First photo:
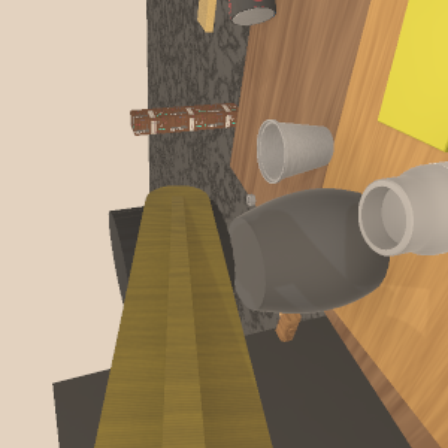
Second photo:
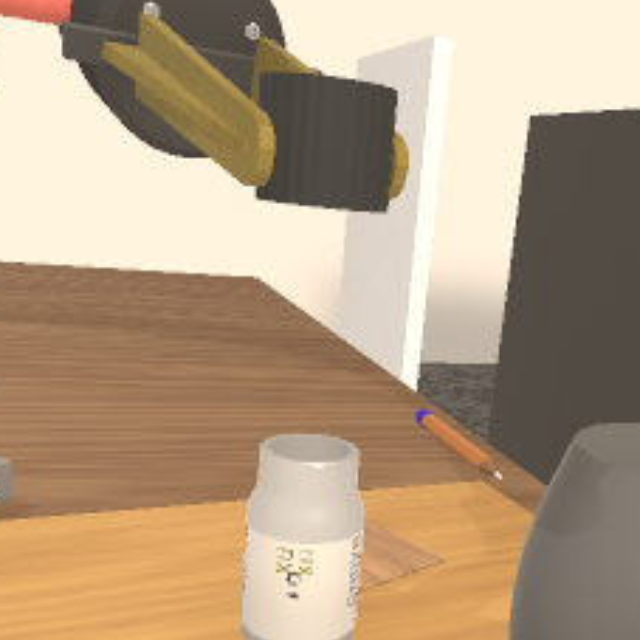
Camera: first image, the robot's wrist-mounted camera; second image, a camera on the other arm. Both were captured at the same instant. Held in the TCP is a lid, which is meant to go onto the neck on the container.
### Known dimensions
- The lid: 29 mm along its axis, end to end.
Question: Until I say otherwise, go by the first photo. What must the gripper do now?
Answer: Move the lid 1.3 mm up in the image and 1.8 mm away from the camera. Then push it straight on.
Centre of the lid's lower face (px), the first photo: [214, 252]
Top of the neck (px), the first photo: [382, 218]
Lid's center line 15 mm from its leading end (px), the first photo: [167, 260]
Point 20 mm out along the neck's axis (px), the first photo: [335, 226]
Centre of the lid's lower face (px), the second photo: [322, 205]
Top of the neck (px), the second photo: [310, 447]
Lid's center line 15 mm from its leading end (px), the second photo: [325, 144]
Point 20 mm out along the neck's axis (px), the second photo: [314, 378]
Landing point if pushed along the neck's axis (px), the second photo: [307, 445]
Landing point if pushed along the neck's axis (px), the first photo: [386, 221]

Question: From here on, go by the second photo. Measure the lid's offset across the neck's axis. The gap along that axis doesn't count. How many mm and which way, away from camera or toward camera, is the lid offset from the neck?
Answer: 2.0 mm away from the camera.
